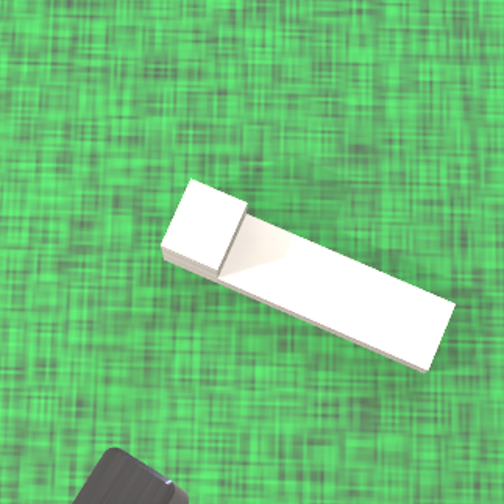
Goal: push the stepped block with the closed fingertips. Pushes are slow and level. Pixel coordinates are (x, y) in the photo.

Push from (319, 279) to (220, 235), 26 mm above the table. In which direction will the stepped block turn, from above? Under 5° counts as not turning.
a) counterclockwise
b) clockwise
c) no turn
c
